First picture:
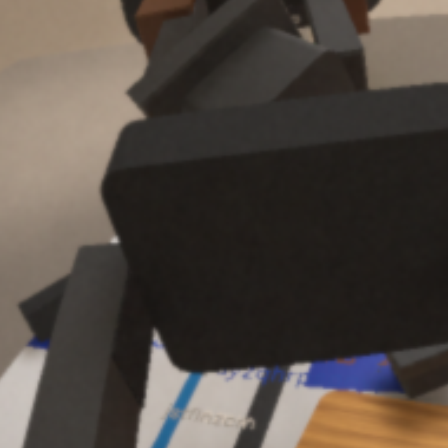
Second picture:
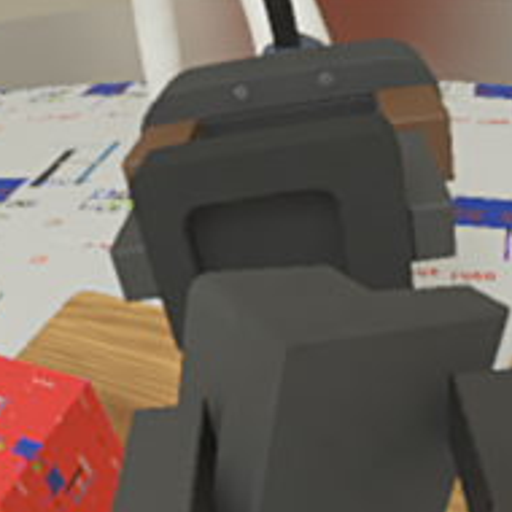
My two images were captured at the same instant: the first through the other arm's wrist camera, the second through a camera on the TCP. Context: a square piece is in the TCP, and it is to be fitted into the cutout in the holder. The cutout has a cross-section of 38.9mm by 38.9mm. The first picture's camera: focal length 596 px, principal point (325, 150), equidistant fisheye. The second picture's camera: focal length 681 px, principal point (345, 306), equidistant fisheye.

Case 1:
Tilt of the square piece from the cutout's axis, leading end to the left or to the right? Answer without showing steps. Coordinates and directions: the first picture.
right
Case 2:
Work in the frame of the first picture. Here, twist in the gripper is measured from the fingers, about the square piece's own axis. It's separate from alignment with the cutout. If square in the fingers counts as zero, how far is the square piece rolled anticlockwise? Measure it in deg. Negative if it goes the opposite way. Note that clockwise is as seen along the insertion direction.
-20
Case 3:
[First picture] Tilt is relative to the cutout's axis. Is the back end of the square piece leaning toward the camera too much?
No
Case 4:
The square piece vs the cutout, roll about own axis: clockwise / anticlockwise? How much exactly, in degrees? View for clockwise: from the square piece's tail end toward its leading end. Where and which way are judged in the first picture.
clockwise, 22°
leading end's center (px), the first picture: (311, 138)
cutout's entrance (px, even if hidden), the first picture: (318, 229)
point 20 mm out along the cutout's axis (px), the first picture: (311, 175)
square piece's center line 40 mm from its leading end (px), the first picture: (233, 93)
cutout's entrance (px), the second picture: (271, 267)
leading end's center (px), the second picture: (257, 347)
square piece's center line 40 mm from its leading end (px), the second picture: (374, 448)
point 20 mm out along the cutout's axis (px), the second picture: (267, 310)
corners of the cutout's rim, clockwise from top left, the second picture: (180, 211), (335, 187), (355, 319), (215, 338)
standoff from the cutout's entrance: 35 mm
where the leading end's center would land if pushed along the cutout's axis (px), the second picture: (265, 266)
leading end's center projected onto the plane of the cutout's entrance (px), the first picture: (323, 227)
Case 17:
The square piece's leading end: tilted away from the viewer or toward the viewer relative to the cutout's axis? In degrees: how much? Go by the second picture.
away, 8°
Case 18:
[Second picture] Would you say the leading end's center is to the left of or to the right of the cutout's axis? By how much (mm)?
left, 1 mm
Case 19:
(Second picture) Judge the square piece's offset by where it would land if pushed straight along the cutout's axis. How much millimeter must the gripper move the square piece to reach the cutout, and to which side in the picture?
1 mm to the right
